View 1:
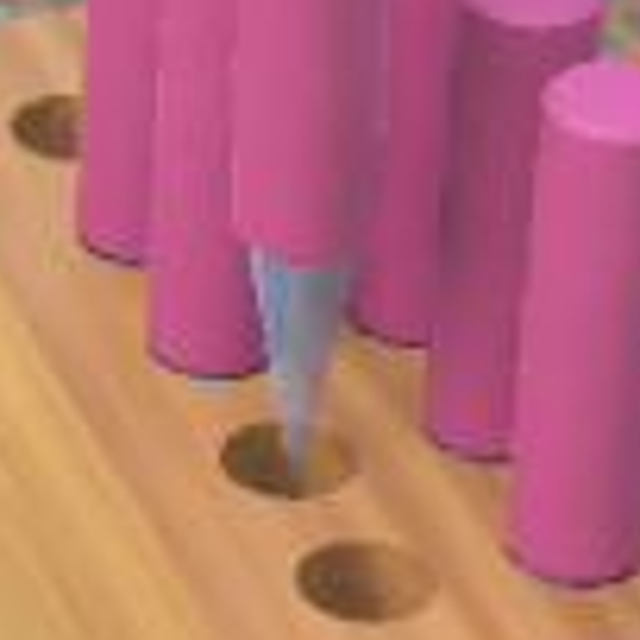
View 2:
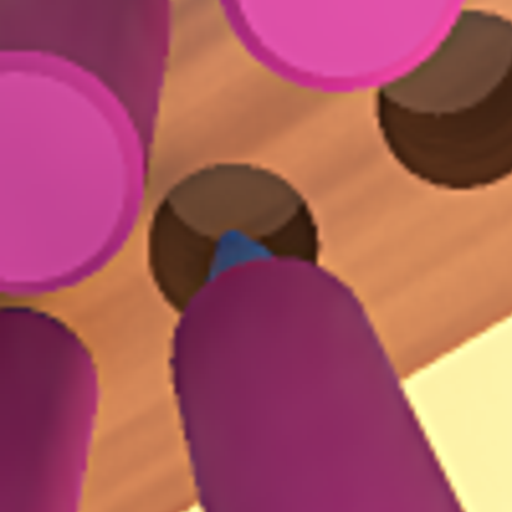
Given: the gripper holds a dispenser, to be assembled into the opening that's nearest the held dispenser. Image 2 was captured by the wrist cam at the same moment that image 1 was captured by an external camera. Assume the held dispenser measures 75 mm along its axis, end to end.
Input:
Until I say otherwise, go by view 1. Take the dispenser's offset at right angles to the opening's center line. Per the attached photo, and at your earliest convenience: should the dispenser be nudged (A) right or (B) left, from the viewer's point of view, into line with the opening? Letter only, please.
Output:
B
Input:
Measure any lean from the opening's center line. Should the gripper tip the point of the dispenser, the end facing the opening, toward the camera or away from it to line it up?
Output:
Toward the camera
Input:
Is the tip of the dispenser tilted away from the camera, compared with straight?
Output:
Yes
